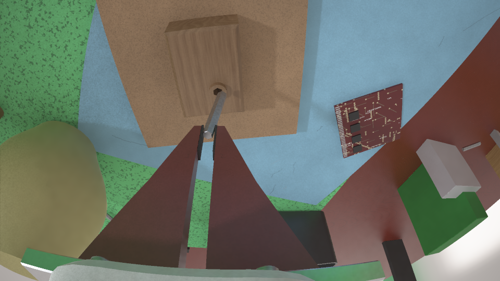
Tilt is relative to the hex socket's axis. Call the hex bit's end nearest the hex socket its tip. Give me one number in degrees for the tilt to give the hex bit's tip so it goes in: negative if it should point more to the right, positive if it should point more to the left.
+13°

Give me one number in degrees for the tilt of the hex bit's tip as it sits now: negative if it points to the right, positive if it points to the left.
-13°

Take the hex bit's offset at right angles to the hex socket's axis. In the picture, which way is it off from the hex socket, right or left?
right

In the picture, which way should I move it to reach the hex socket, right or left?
left
